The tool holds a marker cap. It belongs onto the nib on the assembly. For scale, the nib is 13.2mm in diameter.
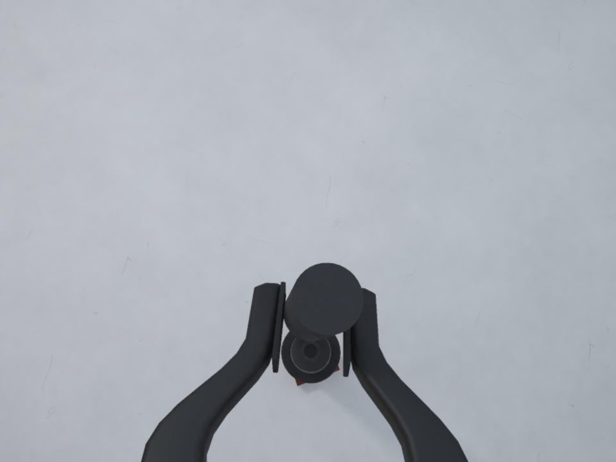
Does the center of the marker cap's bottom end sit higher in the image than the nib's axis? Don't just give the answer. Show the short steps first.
Lower end at [310, 313], nib at [310, 350]
Gap along the axis ≈ 3.9 mm
Pushed straight on, it lands at [310, 314]
Its miss has a component of 36.6 px toward the top of the picture
Scale that way ≈ 3.47 px/mm
Offset = 36.6 / 3.47 = 10.5 mm
Answer: Yes

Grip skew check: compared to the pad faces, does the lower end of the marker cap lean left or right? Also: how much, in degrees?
Left, 7°

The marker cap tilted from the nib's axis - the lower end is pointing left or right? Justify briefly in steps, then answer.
Lower end at [310, 313]
30 mm back along its center line: [326, 299]
If it were straight, that would be at [310, 299]
The difference has a component of 15.5 px right
At about 4.42 px/mm, that's 15.5 / 4.42 = 3.5 mm
Its back end leans asin(3.5 / 30) = 7° that way, so its lower end points left
Answer: Left

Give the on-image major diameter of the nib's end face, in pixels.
14 px

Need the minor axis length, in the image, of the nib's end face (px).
13 px

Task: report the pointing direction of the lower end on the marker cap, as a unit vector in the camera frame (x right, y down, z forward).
[-0.11, 0.27, 0.96]
